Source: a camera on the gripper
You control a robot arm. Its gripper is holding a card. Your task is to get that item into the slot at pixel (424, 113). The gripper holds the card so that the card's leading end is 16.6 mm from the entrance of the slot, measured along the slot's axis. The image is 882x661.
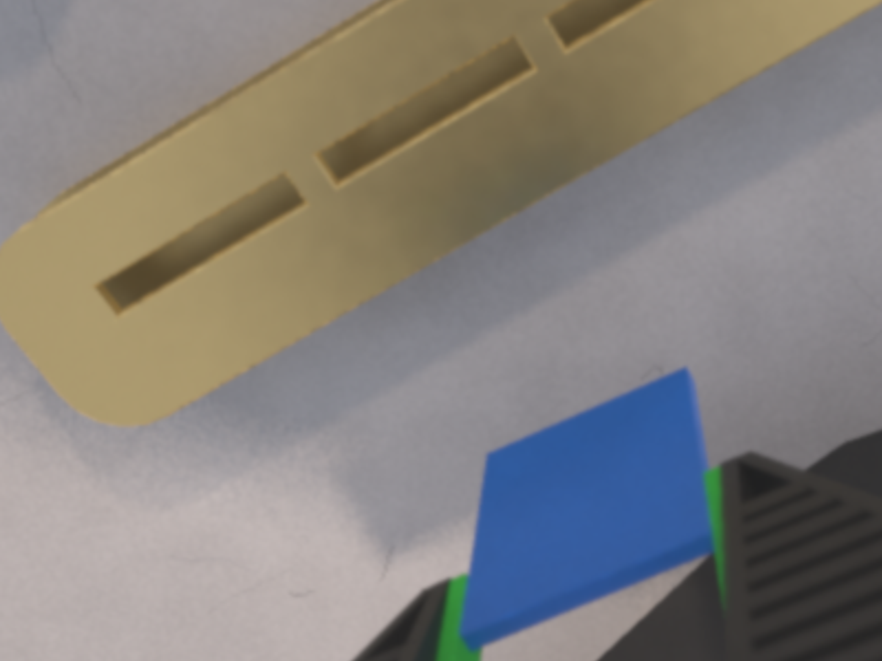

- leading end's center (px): [589, 417]
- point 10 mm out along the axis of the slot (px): [419, 134]
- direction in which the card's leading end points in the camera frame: [0.00, -0.36, 0.93]
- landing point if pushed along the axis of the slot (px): [580, 356]
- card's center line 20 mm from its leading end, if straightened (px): [603, 510]
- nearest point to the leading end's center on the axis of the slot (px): [415, 149]

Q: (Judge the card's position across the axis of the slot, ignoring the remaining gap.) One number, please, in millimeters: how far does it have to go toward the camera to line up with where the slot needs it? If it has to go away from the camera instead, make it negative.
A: +30 mm

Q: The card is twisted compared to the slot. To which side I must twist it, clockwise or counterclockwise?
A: Counterclockwise

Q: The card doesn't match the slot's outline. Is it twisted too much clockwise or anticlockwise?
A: clockwise

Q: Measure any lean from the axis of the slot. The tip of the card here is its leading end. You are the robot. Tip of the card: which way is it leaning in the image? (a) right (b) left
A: a

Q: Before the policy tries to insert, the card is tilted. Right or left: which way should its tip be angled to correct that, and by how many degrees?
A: Left, 4 degrees

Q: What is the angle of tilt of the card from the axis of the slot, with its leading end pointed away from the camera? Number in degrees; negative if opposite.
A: -2

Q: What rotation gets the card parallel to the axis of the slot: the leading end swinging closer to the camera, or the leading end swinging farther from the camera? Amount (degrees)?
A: 2° farther
